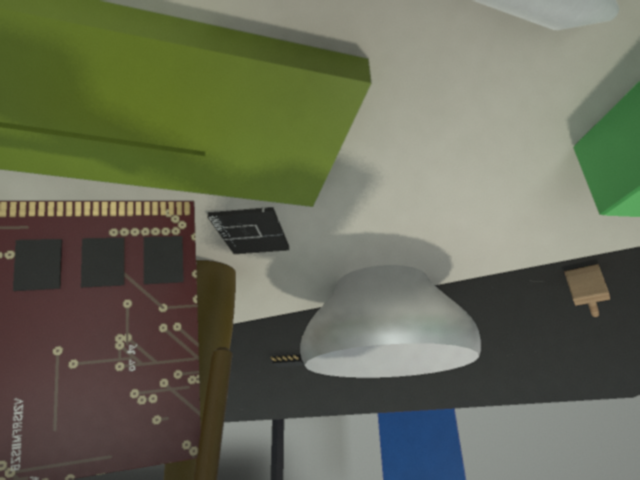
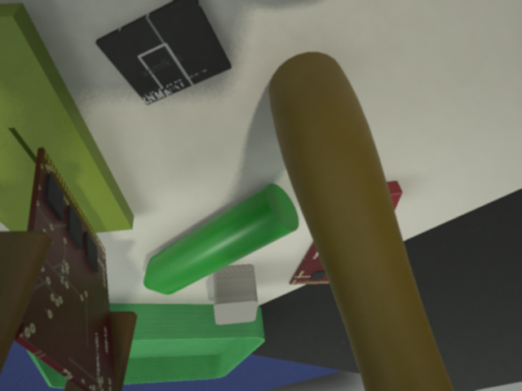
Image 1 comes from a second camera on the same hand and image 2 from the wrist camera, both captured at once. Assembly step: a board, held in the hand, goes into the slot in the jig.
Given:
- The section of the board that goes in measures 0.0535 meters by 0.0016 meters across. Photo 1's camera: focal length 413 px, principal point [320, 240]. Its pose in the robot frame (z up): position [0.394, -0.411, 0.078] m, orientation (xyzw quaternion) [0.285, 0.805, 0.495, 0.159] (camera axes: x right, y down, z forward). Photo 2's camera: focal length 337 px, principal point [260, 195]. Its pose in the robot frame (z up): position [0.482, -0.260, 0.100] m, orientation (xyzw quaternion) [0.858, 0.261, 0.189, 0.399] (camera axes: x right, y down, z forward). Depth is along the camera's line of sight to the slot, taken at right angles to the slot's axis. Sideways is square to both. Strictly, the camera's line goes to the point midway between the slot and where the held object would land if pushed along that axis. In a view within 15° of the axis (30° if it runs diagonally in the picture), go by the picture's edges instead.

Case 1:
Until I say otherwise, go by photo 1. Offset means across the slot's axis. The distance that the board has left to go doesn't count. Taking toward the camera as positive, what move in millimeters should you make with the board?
10.9 mm
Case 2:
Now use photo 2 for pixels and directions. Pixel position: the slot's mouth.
[51, 181]
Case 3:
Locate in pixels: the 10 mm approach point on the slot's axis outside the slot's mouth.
[44, 202]
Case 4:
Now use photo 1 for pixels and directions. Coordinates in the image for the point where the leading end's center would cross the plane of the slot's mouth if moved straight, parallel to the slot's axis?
[95, 164]
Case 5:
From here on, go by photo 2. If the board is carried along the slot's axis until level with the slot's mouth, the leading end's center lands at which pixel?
[83, 181]
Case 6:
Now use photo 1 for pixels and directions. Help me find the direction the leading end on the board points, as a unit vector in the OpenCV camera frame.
[-0.08, -0.98, 0.19]
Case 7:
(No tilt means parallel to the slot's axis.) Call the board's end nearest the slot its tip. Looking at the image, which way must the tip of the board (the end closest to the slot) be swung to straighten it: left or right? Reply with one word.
right
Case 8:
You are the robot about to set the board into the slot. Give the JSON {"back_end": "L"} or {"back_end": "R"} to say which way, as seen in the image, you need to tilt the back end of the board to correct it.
{"back_end": "L"}
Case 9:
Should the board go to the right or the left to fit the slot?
It should go to the left.
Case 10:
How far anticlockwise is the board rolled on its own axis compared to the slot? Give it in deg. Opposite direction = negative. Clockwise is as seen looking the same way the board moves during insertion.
0
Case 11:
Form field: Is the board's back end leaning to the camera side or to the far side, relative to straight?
The back end leans 12° to the far side.
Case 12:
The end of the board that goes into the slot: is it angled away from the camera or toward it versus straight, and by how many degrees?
Toward the camera, 12°
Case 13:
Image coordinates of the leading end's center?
[84, 201]
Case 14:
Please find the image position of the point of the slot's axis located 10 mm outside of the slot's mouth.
[82, 170]
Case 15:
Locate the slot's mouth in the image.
[91, 137]
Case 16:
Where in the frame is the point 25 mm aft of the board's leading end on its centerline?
[82, 300]
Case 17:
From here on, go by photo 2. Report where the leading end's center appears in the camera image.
[76, 205]
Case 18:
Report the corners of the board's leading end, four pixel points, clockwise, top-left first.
[38, 149], [44, 148], [104, 246], [100, 247]
